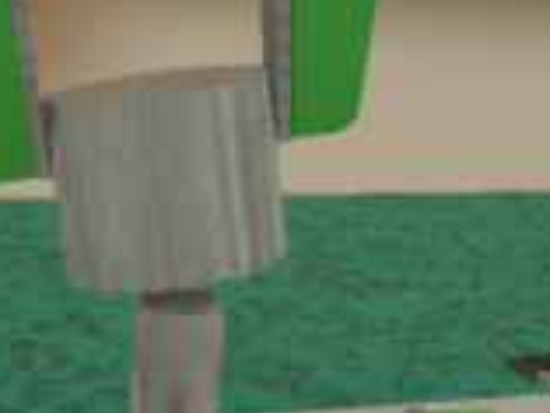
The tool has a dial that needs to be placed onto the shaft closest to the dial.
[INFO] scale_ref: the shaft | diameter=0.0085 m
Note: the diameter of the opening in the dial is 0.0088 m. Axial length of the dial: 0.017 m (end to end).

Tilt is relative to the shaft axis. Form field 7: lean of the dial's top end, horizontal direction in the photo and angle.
Left, 10°
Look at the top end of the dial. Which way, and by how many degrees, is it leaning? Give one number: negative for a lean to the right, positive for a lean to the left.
+10°
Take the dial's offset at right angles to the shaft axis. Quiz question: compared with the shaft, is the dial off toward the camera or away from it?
Away from it
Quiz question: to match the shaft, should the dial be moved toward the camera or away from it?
Toward it
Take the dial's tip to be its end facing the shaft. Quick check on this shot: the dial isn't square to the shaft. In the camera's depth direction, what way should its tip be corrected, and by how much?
Toward the camera, 2°
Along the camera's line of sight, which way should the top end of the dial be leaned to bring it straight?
Away from the camera
